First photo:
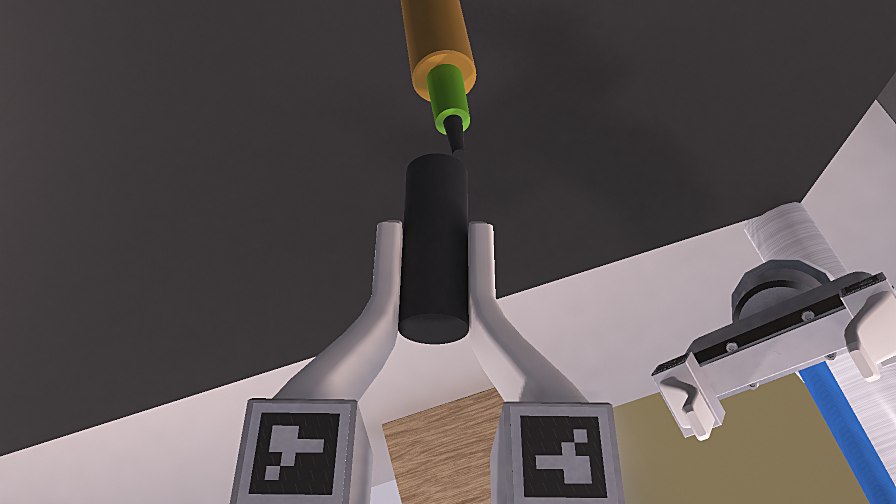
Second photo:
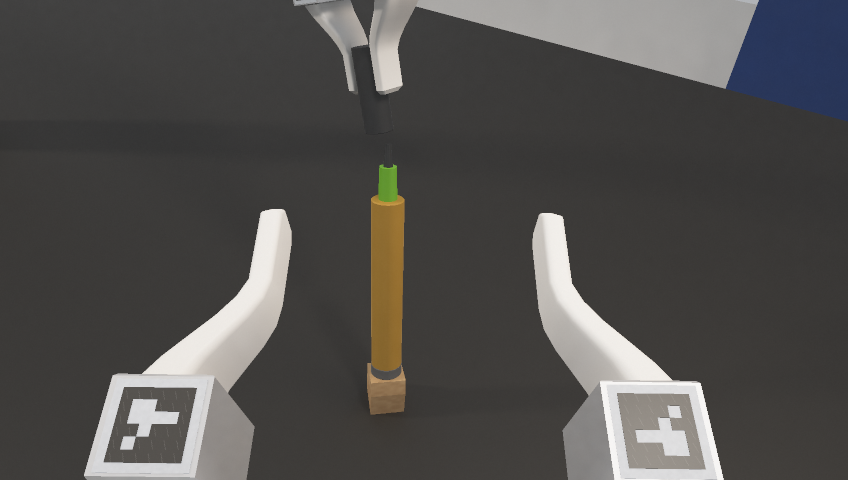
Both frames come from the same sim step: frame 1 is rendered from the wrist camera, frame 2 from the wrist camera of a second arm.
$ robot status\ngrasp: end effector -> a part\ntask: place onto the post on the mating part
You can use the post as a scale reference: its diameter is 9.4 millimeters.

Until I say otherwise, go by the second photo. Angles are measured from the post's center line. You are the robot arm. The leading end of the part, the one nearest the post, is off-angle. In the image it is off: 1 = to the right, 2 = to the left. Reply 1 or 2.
1
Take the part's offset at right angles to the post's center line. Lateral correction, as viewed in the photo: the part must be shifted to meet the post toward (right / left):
Right
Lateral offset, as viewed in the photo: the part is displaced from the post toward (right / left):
Left
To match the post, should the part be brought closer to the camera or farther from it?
Closer
